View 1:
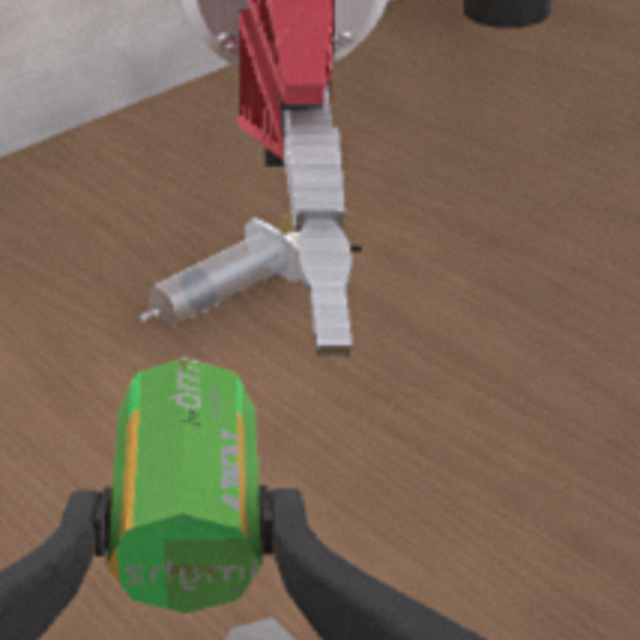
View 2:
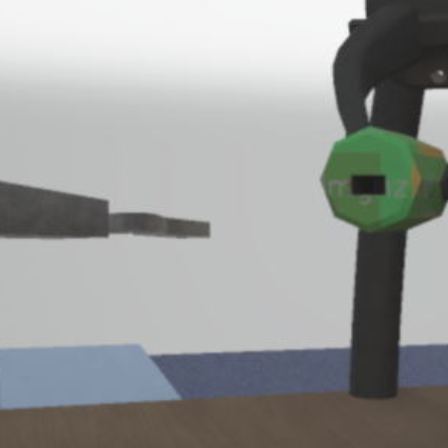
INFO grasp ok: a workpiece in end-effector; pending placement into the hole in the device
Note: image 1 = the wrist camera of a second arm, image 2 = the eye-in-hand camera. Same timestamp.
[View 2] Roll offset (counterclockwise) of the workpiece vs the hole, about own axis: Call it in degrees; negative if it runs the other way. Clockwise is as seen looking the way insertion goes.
+2
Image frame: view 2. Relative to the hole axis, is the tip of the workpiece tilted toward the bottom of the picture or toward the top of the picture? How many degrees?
4 degrees down
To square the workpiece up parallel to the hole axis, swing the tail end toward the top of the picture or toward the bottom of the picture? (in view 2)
down
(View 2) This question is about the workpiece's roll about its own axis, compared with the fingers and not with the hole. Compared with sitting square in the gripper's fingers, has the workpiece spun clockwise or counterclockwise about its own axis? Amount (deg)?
2 degrees counterclockwise
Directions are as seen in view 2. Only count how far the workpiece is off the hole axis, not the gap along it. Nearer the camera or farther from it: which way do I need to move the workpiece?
Nearer the camera.
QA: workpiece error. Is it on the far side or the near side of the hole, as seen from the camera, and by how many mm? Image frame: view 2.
Far side, 28.1 mm
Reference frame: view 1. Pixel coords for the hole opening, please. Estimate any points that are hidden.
[186, 408]
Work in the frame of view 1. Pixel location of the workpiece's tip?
[333, 350]
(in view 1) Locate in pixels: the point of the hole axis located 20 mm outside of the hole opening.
[187, 335]
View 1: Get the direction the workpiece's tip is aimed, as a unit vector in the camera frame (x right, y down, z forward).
[0.00, 0.76, -0.65]
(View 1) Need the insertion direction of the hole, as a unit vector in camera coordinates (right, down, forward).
[0.00, 0.71, -0.70]
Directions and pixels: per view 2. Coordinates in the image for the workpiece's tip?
[195, 230]
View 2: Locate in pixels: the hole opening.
[368, 184]
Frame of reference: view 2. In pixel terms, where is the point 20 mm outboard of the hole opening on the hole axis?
[338, 183]
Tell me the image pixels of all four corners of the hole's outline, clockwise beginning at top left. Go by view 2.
[351, 175], [385, 175], [384, 194], [351, 194]
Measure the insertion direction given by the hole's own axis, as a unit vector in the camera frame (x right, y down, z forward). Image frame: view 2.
[0.29, 0.01, 0.96]
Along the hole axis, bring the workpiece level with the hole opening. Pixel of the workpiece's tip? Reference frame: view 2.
[249, 227]
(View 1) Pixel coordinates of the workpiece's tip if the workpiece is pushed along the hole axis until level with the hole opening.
[345, 446]
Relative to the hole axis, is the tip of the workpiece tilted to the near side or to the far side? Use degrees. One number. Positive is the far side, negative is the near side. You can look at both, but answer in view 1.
+4
